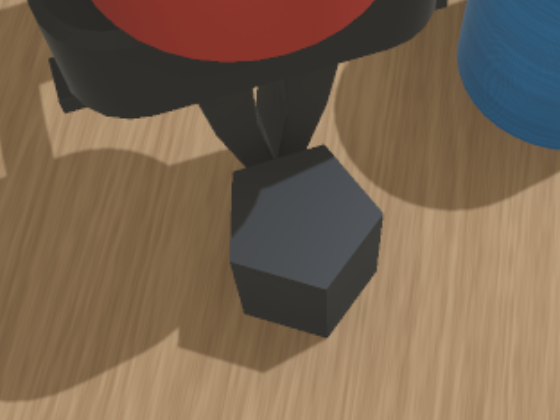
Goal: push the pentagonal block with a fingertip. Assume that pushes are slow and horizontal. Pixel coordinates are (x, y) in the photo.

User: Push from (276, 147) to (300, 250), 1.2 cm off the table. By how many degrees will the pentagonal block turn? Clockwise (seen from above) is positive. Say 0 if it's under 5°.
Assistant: 0
